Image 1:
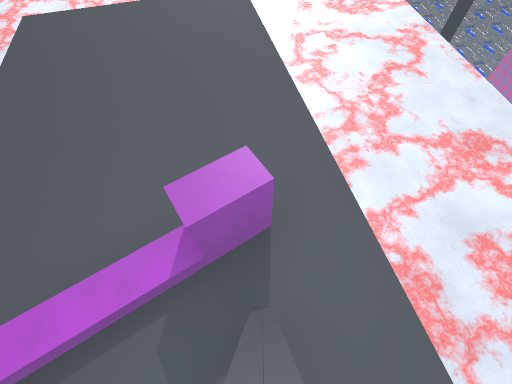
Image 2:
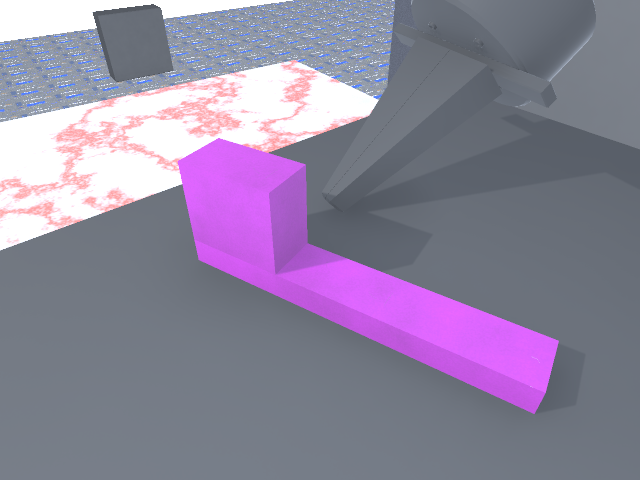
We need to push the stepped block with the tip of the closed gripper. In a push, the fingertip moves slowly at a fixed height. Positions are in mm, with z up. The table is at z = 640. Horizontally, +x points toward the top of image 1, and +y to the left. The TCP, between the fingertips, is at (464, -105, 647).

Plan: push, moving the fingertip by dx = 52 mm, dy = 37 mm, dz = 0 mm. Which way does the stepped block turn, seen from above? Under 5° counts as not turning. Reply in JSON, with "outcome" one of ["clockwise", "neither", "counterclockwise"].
{"outcome": "counterclockwise"}

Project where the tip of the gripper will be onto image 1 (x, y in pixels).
(201, 223)

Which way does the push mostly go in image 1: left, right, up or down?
up
